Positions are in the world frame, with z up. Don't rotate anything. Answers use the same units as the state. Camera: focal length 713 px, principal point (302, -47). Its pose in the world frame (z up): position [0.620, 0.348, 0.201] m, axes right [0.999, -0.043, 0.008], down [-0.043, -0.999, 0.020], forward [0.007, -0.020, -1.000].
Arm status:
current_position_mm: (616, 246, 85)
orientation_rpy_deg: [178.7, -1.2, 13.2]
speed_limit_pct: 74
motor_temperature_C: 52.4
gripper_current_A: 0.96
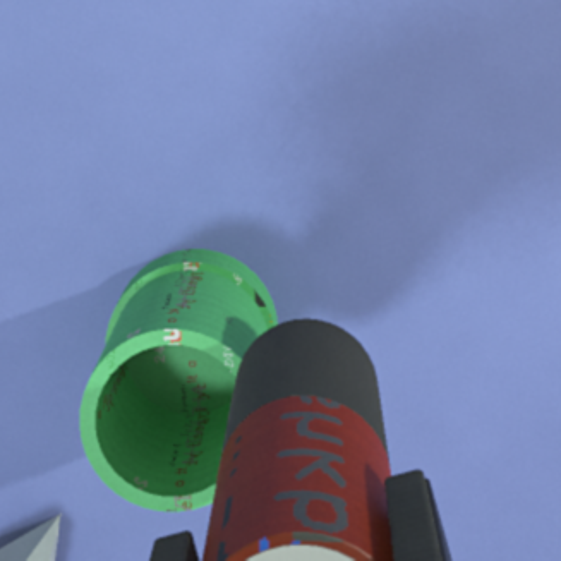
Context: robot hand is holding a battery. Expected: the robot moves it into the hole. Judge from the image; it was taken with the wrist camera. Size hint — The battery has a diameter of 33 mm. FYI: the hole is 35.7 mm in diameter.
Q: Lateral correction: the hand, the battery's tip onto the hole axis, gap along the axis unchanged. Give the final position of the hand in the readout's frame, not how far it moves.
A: (585, 240, 85)
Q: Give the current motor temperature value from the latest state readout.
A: 52.4 C
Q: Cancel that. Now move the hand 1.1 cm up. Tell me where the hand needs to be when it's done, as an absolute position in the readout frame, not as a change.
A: (616, 246, 96)
